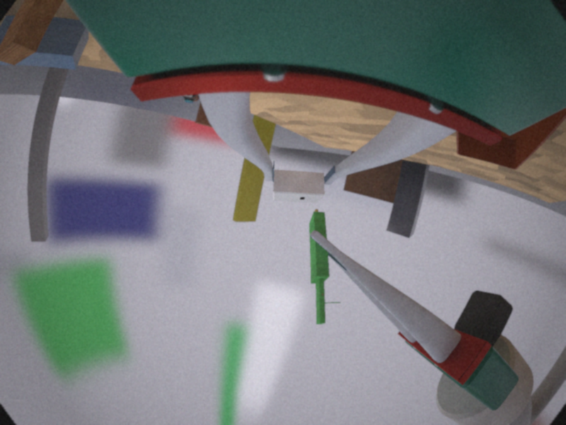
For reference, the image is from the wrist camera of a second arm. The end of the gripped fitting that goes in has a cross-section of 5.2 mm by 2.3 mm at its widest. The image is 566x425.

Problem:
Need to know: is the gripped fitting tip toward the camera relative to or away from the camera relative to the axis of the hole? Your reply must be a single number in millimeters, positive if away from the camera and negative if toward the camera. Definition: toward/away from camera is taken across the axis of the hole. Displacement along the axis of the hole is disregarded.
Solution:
-1.9

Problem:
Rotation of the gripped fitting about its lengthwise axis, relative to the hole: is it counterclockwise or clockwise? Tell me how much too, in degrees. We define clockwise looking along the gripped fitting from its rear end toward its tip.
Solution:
Hard to tell from this view: probably between 29 deg clockwise and 30 deg counterclockwise. I'd look again from closer, or from another side.

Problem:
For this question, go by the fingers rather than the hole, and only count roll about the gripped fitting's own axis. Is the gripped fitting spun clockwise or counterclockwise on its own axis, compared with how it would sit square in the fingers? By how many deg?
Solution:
Hard to tell from this view: probably between 23 deg clockwise and 36 deg counterclockwise. I'd look again from closer, or from another side.

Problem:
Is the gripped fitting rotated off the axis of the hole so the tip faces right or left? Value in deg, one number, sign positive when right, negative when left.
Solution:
-2

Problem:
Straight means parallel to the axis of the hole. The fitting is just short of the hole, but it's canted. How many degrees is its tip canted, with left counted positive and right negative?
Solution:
+2°

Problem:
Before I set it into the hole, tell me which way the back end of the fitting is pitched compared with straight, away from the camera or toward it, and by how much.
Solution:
Toward the camera by 18°

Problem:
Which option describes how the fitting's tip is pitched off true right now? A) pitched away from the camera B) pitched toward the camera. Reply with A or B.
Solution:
A

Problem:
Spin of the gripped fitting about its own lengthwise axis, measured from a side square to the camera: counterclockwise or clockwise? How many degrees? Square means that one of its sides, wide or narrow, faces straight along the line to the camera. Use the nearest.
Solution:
Unclear from this view: somewhere between 65 deg clockwise and 6 deg clockwise. I'd look again from closer, or from another side.

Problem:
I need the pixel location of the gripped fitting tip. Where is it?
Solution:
[316, 211]

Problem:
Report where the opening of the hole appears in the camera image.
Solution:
[302, 198]

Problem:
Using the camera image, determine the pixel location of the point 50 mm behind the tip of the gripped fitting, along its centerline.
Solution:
[319, 287]

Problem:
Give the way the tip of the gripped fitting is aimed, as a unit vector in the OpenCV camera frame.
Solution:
[0.03, -0.83, 0.56]

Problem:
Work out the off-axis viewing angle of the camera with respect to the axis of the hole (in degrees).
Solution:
71 deg

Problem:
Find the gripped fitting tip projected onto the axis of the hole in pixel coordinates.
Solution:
[302, 211]

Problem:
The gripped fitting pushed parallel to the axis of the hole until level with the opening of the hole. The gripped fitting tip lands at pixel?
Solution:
[315, 197]

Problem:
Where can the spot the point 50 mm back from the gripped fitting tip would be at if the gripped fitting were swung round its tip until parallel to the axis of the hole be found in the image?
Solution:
[315, 289]
